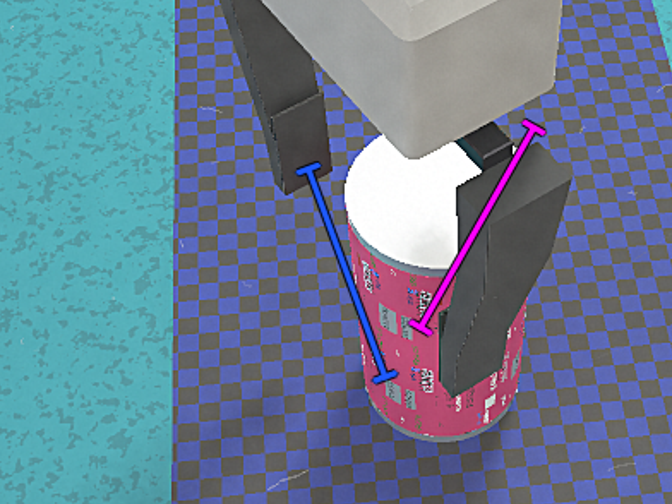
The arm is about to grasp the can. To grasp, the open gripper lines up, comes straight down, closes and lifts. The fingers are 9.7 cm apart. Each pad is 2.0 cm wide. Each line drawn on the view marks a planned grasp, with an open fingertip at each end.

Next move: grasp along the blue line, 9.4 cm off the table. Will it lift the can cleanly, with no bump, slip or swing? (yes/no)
no
